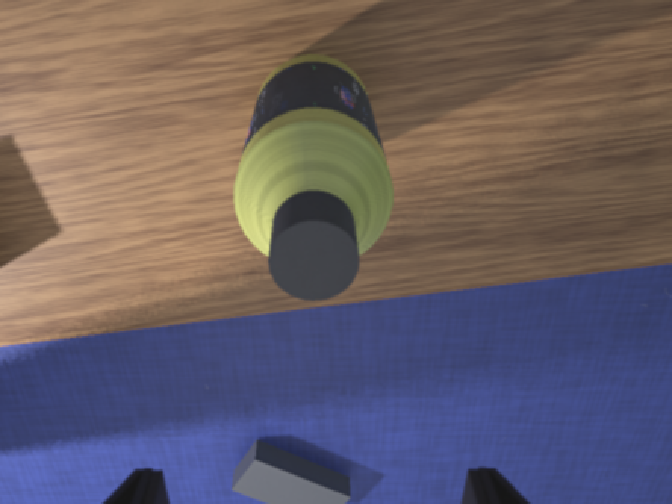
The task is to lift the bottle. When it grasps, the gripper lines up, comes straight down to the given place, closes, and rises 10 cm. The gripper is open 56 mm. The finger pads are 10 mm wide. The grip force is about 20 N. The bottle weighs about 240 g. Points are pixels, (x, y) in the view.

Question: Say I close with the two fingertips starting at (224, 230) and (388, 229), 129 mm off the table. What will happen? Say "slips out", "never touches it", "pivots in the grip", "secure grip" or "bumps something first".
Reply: secure grip
